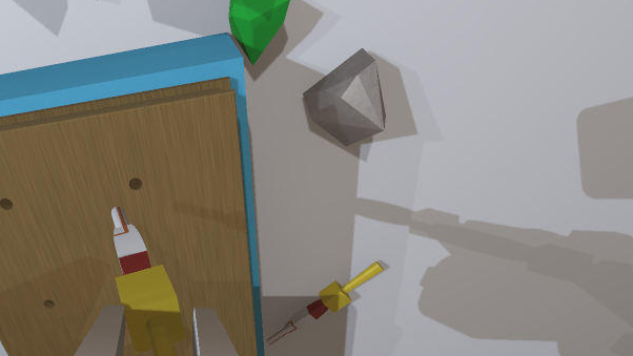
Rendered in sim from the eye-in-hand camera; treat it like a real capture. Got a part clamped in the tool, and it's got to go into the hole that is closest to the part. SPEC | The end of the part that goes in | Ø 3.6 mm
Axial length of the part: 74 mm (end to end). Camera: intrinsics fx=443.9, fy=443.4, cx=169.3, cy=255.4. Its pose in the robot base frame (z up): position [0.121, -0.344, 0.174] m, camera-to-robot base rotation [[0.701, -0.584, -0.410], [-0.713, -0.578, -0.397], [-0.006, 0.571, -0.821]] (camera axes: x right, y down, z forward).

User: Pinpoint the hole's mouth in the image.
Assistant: [135, 184]

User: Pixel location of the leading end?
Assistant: [117, 212]

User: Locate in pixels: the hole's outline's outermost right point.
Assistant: [142, 185]

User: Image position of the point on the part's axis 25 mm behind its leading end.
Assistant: [131, 254]

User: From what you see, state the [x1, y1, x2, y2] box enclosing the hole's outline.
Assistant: [129, 178, 142, 190]

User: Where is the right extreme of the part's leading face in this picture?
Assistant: [124, 213]

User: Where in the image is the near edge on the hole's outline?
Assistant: [136, 178]

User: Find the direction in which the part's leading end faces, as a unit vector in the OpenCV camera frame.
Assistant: [-0.23, -0.46, 0.86]

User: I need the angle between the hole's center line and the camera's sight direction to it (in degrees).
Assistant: 26.0°

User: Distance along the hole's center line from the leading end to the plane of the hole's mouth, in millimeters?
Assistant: 16.9 mm

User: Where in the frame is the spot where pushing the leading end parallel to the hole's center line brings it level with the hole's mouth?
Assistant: [123, 185]

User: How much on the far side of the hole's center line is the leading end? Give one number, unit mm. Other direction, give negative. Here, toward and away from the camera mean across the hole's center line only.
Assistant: 1.2

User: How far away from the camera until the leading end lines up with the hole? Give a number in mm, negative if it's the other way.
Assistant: -1.2

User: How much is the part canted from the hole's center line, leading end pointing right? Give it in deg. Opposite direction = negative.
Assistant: -11.7

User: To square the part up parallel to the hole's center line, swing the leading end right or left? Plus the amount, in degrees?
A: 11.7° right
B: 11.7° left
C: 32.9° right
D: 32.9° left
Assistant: A

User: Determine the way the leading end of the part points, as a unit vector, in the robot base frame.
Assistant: [-0.24, 0.09, -0.97]

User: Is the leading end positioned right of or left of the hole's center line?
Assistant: Left

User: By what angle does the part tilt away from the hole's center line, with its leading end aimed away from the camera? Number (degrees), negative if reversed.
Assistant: 9.3

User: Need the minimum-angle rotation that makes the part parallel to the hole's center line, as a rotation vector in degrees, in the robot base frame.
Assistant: [-5, -14, 0]
